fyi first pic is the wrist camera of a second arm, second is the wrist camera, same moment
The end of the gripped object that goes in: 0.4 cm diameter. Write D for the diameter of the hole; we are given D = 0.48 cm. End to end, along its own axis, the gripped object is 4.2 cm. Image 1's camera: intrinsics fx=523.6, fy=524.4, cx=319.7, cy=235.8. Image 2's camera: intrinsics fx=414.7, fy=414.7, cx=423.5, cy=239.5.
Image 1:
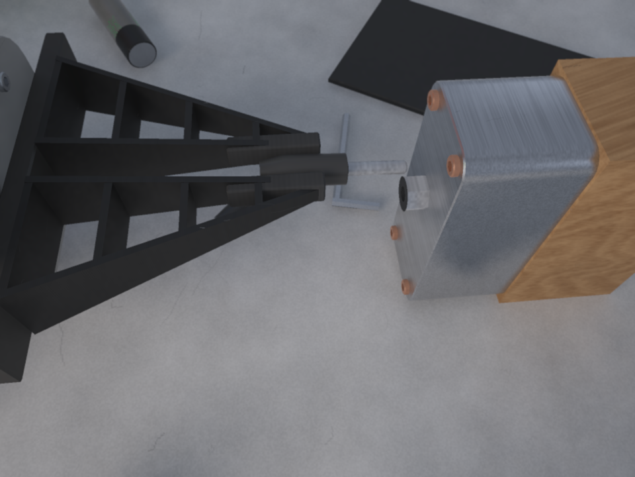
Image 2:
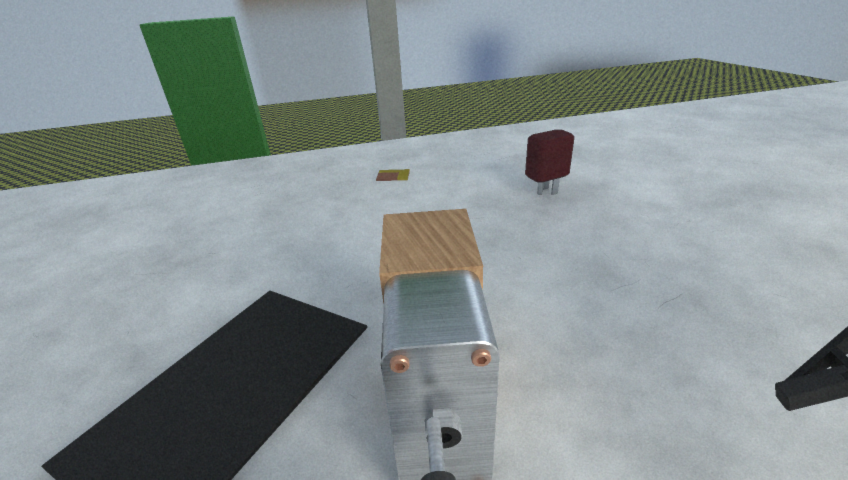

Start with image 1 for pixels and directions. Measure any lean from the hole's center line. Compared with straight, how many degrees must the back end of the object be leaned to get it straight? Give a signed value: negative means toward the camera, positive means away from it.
+2°
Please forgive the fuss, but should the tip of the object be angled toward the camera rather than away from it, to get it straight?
Yes
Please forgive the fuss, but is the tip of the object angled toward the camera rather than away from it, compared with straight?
No
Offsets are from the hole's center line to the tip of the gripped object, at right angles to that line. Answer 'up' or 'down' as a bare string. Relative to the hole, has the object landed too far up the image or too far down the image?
up
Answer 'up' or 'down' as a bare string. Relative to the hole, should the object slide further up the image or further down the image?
down
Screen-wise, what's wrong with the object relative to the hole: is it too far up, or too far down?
It's too far up on the screen.
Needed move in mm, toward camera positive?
-5.6 mm
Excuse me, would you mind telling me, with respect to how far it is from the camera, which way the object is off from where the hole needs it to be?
Too near the camera
